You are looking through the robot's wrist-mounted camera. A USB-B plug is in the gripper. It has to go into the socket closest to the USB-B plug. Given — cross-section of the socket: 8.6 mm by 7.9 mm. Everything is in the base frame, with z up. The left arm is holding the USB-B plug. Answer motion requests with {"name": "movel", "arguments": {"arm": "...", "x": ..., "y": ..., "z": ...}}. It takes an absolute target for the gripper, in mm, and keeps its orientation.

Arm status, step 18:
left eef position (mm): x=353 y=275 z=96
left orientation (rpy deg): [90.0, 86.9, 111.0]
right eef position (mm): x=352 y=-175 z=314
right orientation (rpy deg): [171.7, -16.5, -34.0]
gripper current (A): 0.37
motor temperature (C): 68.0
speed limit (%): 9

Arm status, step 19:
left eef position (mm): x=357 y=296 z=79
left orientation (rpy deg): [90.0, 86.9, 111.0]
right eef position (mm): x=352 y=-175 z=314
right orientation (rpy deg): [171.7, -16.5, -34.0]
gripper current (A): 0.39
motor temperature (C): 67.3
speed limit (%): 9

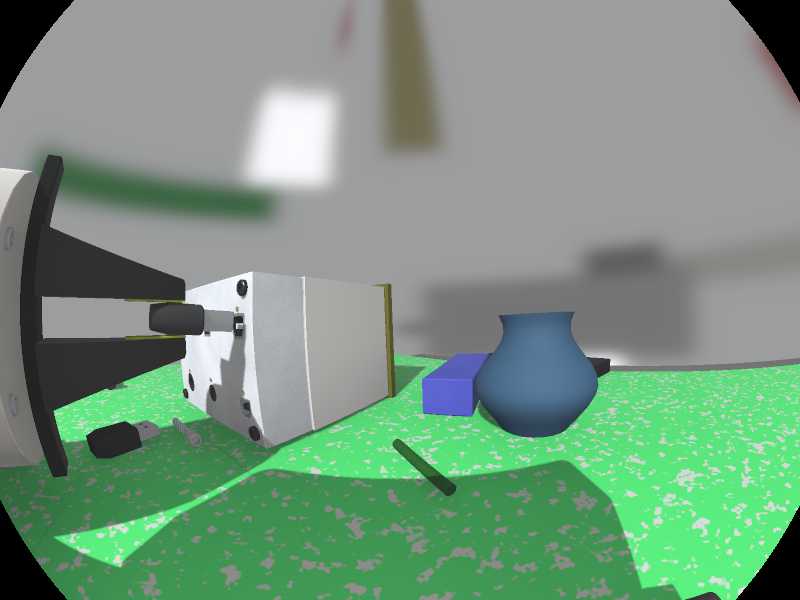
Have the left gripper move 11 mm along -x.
{"name": "movel", "arguments": {"arm": "left", "x": 346, "y": 296, "z": 79}}

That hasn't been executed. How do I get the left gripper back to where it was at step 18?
{"name": "movel", "arguments": {"arm": "left", "x": 353, "y": 275, "z": 96}}
